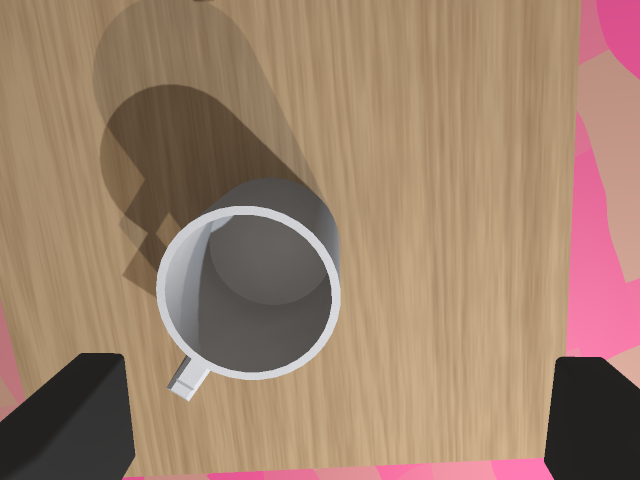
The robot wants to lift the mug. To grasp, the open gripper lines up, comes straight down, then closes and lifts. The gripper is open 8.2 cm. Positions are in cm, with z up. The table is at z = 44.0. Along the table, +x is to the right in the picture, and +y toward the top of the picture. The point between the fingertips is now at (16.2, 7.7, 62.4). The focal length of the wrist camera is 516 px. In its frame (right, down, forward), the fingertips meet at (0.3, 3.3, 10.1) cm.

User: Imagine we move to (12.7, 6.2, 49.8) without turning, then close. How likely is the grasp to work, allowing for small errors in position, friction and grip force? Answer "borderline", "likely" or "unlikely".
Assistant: likely

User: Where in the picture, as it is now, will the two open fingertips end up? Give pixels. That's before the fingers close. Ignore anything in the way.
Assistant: (164, 275) and (349, 276)
